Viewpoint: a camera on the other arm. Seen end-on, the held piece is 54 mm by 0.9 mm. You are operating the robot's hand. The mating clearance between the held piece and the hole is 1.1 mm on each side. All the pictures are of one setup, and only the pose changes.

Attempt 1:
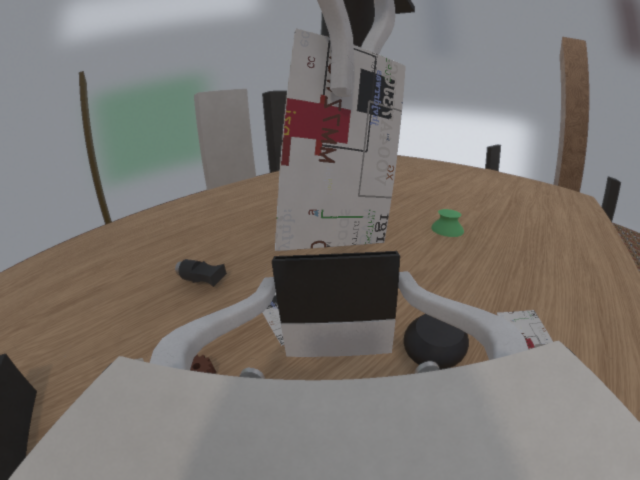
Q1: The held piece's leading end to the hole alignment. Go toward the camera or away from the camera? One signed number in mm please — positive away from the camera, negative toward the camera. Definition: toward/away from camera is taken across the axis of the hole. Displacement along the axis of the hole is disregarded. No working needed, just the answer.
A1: 5.5

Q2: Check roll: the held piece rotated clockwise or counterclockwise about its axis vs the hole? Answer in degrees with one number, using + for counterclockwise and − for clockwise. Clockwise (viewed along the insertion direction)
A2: 29

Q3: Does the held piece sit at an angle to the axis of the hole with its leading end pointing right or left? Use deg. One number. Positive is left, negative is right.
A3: 9

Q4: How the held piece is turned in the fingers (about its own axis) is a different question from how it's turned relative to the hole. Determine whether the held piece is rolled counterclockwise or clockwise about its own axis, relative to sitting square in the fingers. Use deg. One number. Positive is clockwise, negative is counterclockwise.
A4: 28

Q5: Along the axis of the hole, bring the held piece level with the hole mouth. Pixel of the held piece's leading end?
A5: (336, 260)

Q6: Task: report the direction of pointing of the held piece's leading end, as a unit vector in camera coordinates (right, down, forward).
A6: [-0.10, 0.95, 0.30]

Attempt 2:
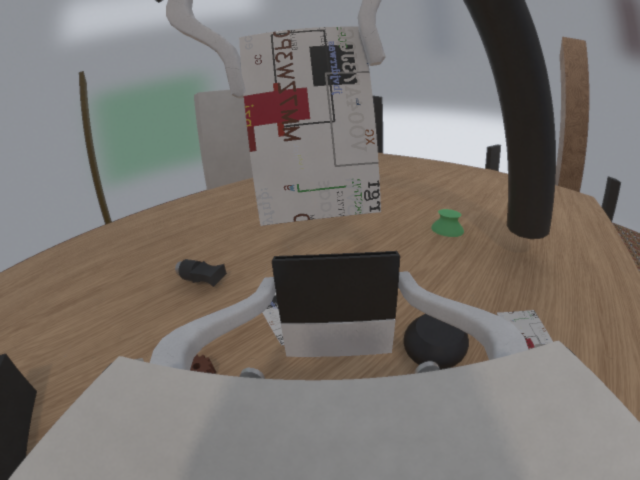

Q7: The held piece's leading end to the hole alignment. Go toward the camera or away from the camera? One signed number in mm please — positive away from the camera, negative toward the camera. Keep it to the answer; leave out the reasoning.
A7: -0.7

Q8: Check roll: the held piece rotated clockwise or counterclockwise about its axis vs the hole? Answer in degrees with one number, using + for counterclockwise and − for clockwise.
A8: 6

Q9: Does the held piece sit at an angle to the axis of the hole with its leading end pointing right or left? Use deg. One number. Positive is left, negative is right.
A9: -2

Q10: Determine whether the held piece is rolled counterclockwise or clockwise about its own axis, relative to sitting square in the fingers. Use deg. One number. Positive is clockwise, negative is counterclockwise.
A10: -6

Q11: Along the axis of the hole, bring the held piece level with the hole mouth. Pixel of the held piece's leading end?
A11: (323, 255)

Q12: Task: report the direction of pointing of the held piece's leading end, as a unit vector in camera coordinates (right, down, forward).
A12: [0.10, 0.94, 0.32]

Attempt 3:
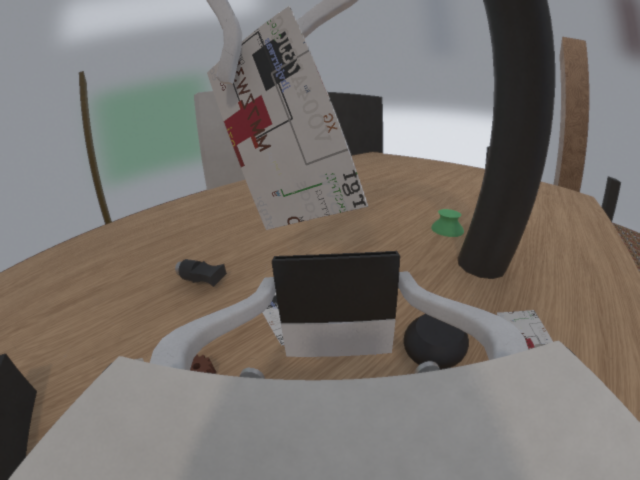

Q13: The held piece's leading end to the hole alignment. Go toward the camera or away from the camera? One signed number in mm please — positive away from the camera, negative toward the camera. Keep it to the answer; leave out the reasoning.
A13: 3.5

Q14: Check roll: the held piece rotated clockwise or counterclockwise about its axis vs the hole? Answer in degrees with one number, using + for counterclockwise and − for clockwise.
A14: -28

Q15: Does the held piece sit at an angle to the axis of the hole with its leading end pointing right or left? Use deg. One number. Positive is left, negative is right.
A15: -17

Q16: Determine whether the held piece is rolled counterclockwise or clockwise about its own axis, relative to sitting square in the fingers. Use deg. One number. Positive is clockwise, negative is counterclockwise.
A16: 29

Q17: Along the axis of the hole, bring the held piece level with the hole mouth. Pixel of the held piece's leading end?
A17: (313, 259)

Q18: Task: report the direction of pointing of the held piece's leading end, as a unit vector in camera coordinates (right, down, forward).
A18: [0.34, 0.90, 0.27]

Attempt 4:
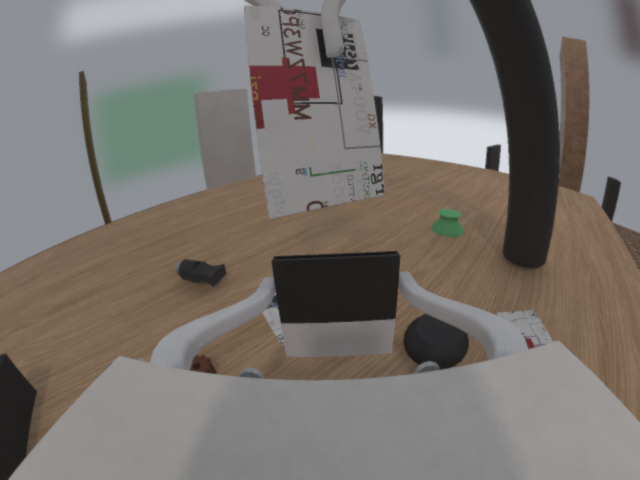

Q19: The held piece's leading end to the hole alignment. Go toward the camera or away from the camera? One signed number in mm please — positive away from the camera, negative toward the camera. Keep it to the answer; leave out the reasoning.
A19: 8.0

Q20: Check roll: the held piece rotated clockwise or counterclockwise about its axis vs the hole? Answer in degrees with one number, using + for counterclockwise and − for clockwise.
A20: 30

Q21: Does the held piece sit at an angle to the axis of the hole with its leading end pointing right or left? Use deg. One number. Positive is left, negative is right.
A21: -4

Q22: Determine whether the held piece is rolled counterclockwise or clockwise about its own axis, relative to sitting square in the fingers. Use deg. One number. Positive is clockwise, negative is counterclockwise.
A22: -30

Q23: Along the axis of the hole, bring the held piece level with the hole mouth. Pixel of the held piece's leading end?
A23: (336, 262)

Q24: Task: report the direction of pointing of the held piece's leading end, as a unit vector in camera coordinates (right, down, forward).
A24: [0.13, 0.95, 0.27]

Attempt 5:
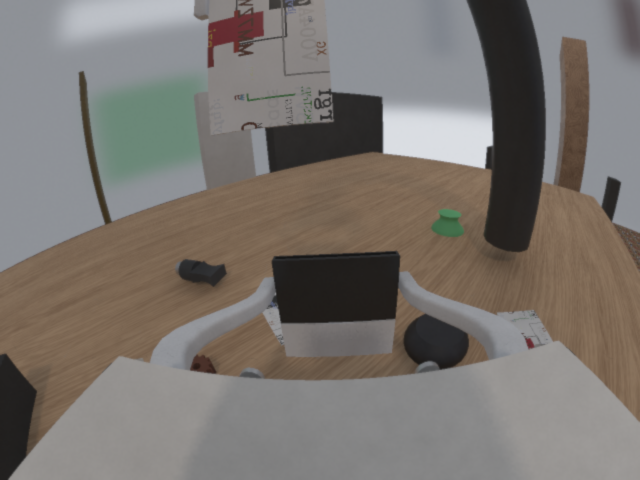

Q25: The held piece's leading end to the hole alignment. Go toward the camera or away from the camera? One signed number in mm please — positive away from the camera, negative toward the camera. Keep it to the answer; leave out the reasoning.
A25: -2.6

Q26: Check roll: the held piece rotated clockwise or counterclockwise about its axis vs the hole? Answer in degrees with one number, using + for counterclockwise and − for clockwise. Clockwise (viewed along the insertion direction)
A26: 0

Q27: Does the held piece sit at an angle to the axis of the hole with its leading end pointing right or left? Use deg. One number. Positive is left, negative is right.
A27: 0

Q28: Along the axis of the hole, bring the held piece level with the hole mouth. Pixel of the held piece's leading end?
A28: (281, 257)

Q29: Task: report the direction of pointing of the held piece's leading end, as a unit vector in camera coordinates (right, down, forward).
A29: [0.06, 0.95, 0.32]

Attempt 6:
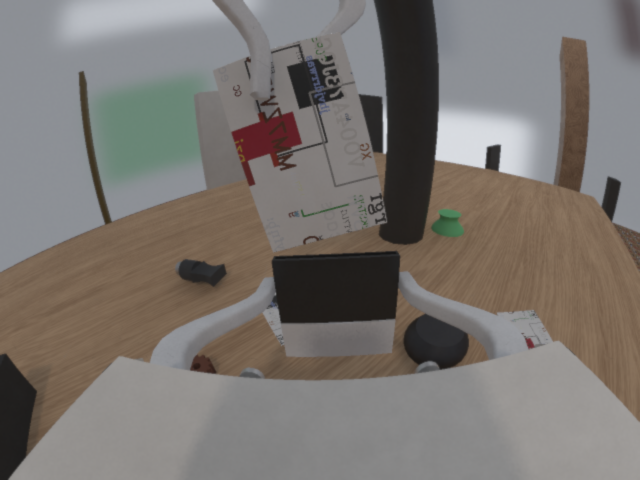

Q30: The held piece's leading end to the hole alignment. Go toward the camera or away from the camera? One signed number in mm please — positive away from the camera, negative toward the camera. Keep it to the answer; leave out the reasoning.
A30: -1.7

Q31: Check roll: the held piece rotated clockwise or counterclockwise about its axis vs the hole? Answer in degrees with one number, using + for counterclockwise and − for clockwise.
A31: 4

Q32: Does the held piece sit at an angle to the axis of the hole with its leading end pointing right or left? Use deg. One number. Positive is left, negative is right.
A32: -12

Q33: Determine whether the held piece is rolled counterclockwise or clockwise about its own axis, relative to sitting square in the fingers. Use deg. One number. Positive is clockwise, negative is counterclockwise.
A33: 28

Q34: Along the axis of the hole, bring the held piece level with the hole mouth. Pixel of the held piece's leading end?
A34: (330, 254)

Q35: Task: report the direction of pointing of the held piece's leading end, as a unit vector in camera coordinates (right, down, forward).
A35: [0.26, 0.88, 0.40]

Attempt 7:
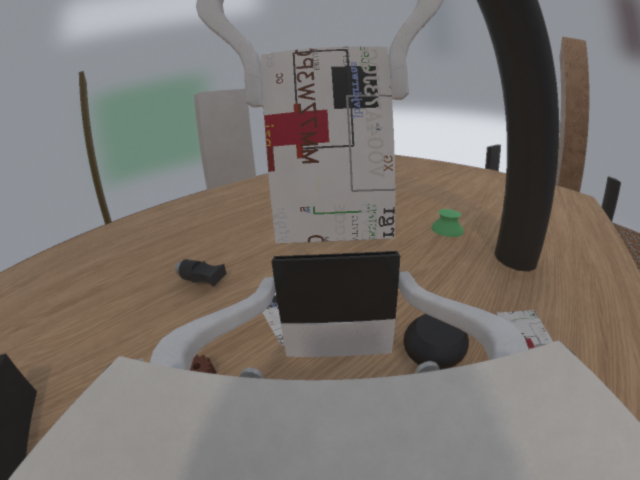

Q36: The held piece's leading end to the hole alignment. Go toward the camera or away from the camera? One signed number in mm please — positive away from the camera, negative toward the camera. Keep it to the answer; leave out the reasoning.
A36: 0.0

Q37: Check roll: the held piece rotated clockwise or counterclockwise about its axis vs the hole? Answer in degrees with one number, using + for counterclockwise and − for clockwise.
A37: 0

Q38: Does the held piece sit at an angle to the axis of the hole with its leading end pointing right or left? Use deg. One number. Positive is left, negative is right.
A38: 0

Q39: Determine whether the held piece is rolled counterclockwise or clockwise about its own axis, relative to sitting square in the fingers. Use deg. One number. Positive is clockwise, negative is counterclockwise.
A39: 0

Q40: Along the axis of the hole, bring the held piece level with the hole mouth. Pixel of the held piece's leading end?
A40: (335, 255)

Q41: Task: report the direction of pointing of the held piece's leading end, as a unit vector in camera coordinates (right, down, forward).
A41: [0.06, 0.95, 0.32]

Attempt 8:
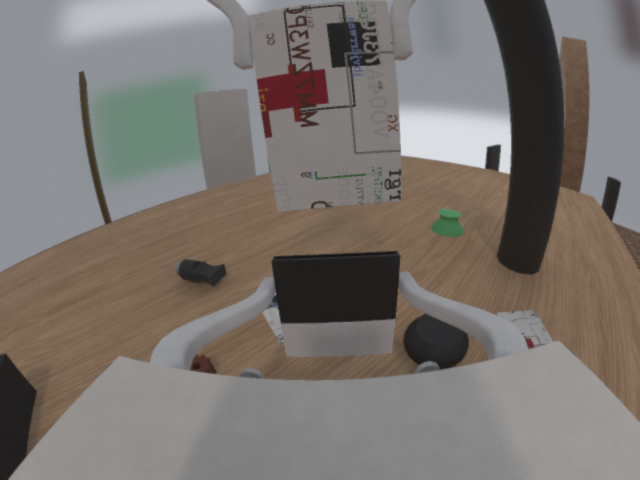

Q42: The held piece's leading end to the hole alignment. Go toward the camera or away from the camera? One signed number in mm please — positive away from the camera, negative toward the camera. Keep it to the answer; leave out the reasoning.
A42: 0.7

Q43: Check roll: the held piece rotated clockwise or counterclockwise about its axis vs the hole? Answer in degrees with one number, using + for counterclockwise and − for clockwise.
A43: 0

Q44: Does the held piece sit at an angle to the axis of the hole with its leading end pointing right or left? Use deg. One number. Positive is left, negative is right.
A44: -3

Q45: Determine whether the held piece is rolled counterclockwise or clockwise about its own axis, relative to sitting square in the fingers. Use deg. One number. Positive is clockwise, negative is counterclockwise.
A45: 0

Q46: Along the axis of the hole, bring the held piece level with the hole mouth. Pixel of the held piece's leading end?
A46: (341, 255)

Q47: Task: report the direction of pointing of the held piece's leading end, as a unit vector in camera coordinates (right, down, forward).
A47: [0.11, 0.88, 0.46]
